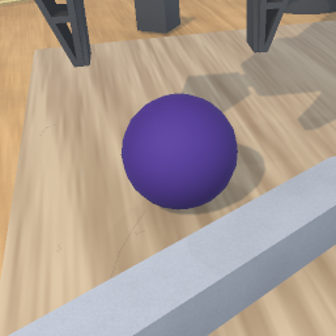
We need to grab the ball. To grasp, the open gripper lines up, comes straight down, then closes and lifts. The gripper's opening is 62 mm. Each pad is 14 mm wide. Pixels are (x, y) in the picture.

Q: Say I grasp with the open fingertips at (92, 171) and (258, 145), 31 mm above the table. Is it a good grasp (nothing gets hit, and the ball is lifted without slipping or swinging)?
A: No.
